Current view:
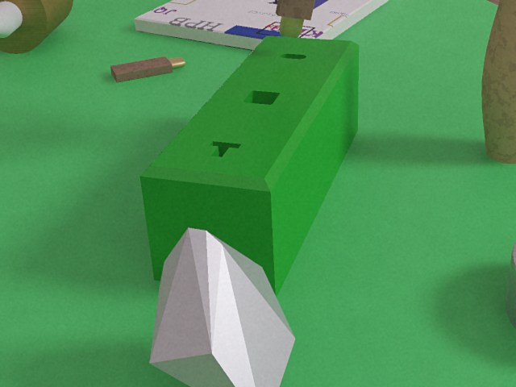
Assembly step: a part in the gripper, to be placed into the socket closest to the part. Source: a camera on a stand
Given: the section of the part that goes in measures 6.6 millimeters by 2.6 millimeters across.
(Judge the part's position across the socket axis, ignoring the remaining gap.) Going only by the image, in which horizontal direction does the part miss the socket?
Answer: Leftward
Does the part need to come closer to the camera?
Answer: Yes.
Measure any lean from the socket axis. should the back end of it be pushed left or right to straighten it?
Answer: left
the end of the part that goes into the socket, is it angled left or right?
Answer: left
